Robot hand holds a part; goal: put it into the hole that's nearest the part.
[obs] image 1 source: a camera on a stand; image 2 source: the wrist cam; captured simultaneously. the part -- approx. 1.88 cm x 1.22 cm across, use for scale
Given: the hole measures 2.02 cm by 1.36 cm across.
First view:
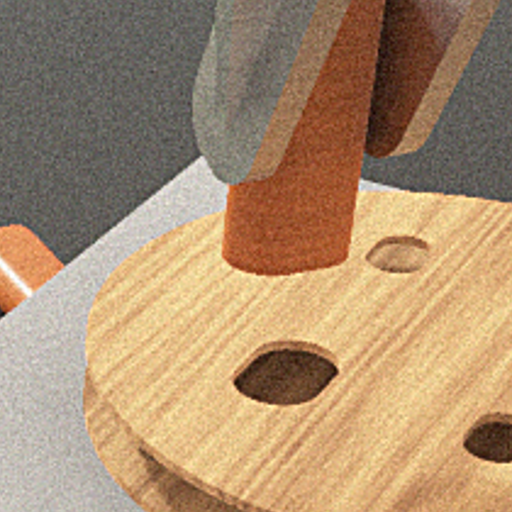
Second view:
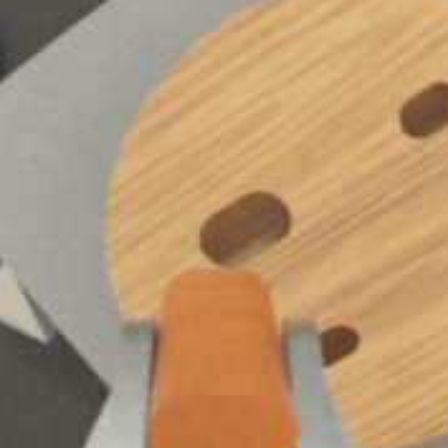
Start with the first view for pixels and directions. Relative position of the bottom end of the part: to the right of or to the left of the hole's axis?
left

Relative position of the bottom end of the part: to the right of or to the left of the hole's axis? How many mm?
2.1 mm left

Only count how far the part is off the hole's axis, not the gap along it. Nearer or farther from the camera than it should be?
nearer

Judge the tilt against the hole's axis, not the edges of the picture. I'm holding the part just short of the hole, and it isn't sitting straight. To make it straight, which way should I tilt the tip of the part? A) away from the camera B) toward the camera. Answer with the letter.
A

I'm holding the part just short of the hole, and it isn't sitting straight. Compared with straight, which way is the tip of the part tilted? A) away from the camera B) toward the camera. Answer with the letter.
B

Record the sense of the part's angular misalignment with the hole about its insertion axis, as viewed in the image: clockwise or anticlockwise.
clockwise

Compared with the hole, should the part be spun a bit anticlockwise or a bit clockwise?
anticlockwise
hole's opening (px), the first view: [286, 371]
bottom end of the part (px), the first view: [285, 253]
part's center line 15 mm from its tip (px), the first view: [297, 154]
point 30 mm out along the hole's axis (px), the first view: [307, 190]
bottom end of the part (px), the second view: [216, 300]
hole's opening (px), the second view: [245, 231]
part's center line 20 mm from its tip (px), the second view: [219, 354]
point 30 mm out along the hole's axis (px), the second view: [250, 293]
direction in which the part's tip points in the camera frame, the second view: [-0.02, -0.31, 0.95]
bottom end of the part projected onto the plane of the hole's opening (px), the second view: [217, 252]
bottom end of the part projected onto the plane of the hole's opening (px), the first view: [269, 394]

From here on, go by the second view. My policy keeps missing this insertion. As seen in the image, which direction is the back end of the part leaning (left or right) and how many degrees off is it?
Right, 2 degrees

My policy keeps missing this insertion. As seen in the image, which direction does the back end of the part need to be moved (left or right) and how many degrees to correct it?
Left, 2 degrees
